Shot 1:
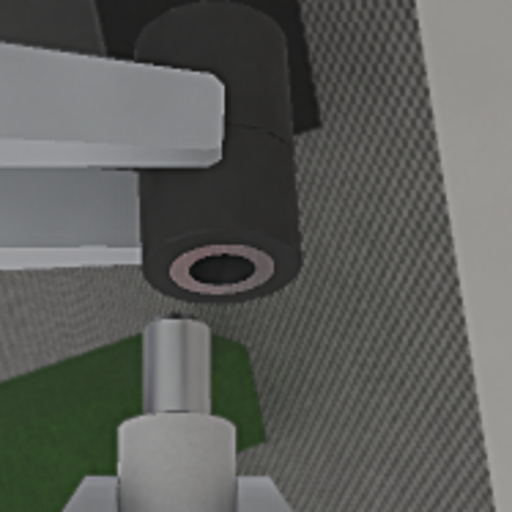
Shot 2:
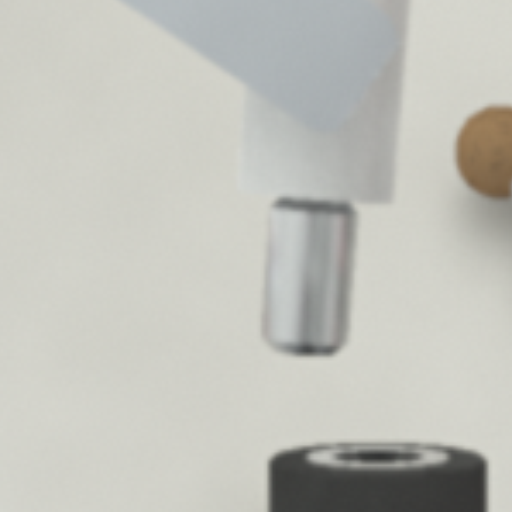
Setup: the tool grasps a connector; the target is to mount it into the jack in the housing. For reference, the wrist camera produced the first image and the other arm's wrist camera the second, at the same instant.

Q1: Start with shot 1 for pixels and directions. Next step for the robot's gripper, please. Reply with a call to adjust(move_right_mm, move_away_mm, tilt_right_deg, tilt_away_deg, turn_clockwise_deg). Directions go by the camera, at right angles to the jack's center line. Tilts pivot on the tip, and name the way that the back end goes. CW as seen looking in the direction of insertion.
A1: adjust(6.1, 7.0, 2, -5, 0)
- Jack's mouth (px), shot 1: (222, 269)
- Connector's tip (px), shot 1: (176, 321)
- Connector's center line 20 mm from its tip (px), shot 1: (177, 477)
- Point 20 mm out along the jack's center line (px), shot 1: (229, 411)
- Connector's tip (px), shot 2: (303, 352)
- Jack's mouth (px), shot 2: (377, 456)
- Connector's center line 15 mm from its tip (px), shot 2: (316, 185)
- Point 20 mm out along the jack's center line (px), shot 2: (377, 244)
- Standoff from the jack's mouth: 10.5 mm
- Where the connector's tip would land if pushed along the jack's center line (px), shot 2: (304, 466)
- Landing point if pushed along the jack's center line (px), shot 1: (173, 246)
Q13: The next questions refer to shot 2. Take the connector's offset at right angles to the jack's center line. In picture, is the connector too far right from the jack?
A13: No
